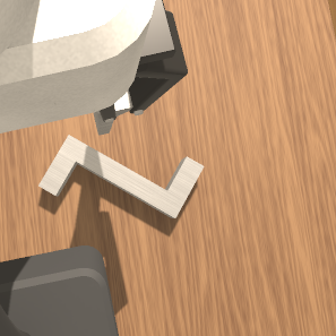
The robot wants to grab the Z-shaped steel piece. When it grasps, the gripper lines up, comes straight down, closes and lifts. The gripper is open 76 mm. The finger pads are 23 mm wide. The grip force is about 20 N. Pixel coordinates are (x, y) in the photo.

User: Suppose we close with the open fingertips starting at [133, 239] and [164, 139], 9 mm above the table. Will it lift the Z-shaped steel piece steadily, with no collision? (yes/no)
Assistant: yes
